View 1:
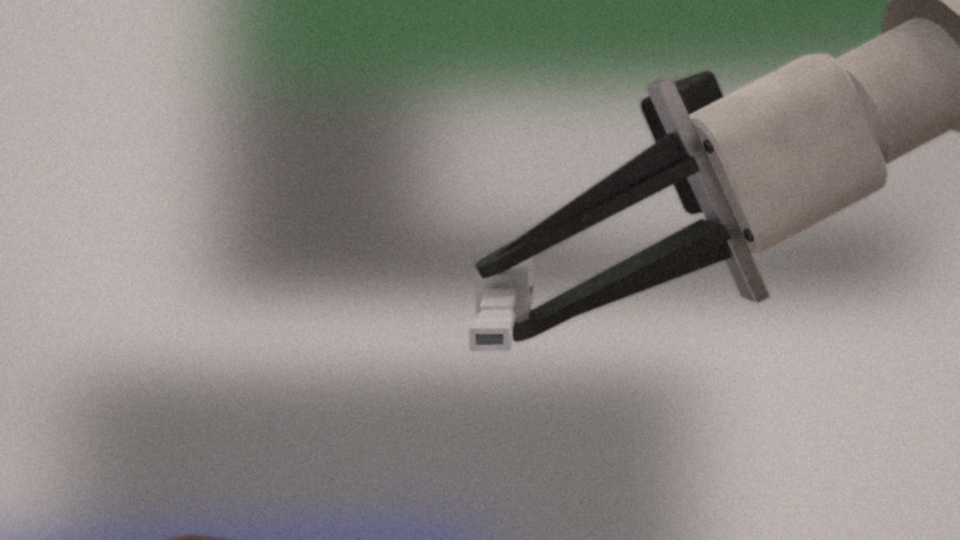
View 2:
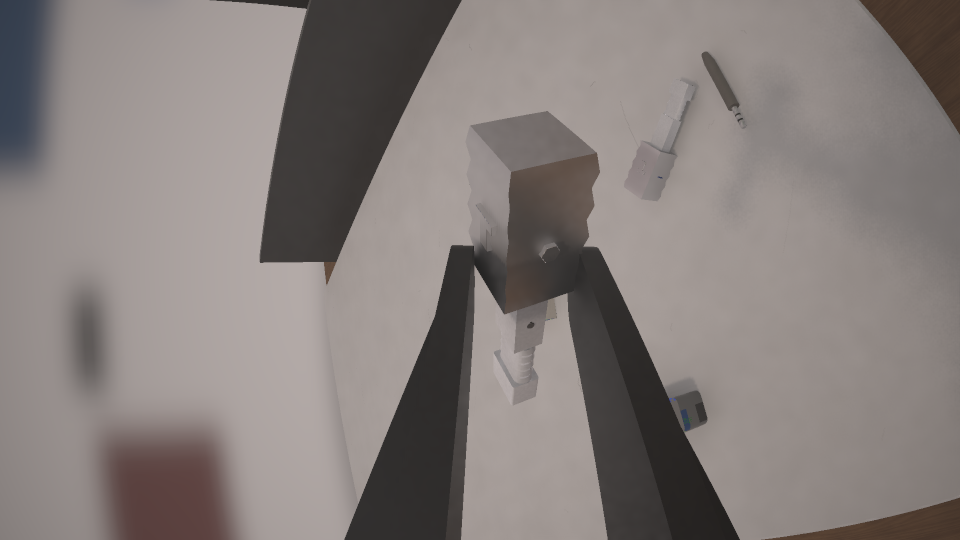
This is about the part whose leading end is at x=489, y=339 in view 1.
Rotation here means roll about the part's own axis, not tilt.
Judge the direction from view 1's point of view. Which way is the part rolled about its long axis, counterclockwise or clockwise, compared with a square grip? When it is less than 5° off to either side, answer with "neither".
clockwise
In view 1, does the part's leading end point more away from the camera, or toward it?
toward
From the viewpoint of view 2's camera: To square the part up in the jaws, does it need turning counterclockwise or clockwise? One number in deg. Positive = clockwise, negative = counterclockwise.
+24
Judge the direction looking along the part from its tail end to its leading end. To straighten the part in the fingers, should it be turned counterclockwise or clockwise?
clockwise
